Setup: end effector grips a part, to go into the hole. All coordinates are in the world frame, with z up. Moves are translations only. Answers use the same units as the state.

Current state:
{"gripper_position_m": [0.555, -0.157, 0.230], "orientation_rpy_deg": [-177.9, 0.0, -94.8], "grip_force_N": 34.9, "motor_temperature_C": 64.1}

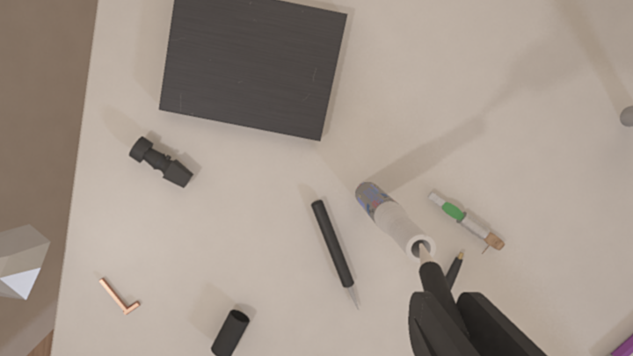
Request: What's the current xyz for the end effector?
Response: [0.555, -0.157, 0.230]
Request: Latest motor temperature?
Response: 64.1 C
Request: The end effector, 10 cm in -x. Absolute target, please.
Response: [0.455, -0.157, 0.230]
